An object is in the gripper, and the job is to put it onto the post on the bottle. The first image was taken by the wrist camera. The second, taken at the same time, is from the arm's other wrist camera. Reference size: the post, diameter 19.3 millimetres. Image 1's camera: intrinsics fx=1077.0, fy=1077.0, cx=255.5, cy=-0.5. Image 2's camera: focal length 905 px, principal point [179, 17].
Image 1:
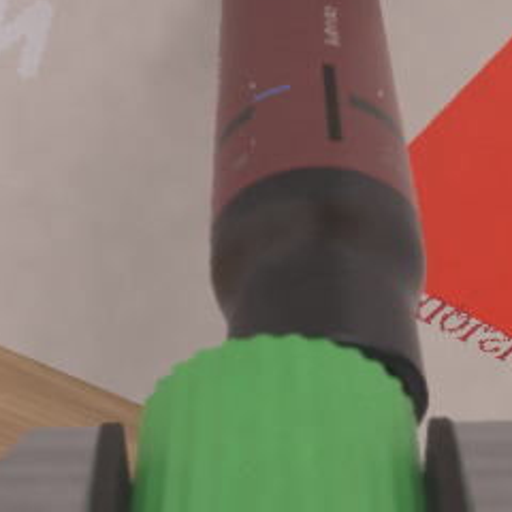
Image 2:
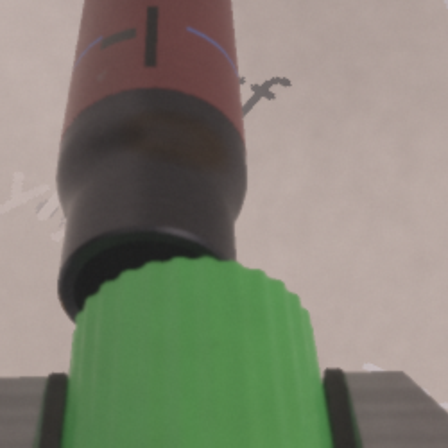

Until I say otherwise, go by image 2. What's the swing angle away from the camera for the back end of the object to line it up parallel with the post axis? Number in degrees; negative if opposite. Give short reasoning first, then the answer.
Leading end at [193, 340]
10 mm back along its center line: [195, 430]
If it were straight, that would be at [194, 428]
The difference has a component of 1.2 px further from the camera
At about 6.47 px/mm, that's 1.2 / 6.47 = 0.2 mm
Its back end leans asin(0.2 / 10) = 1° that way, so its leading end points nearer to the camera
Final answer: -1

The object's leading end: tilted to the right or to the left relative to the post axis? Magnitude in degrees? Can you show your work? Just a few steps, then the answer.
Leading end at [193, 340]
10 mm back along its center line: [195, 430]
If it were straight, that would be at [194, 428]
The difference has a component of 1.3 px to the right
At about 10.65 px/mm, that's 1.3 / 10.65 = 0.1 mm
Its back end leans asin(0.1 / 10) = 1° that way, so its leading end points to the left
Final answer: 1° left

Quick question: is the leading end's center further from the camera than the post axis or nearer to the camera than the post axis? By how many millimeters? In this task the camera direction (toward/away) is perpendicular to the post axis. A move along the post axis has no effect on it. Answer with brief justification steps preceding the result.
Image 2: leading end at [193, 340], post at [147, 294]
Image 1: leading end at [277, 430], post at [327, 407]
Let g be the gap along the axis, d the offset away from image 2's camera, and s the offset to the right in image 2
s ≈ 4.8 mm
In image 2 it looks 4.4 mm out along the axis: 0.75 g + 0.66 d - 0.02 s = 4.4
In image 1 it looks 1.8 mm out along the axis: 0.8 g - 0.6 d - 0.05 s = 1.8
Solving: g = 4.1 mm, d = 2.1 mm
Final answer: 2.1 mm further

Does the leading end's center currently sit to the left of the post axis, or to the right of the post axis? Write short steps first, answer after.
Leading end at [193, 340], post at [147, 294]
Gap along the axis ≈ 4.1 mm
Pushed straight on, it lands at [192, 308]
Its miss has a component of 44.8 px to the right
Scale that way ≈ 9.4 px/mm
Offset = 44.8 / 9.4 = 4.8 mm
Final answer: Right

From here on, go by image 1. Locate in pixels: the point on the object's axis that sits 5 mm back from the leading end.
[278, 480]

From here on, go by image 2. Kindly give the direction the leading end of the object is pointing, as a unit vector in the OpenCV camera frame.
[-0.01, -0.55, 0.84]

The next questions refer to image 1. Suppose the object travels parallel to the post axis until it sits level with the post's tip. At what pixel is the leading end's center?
[277, 392]
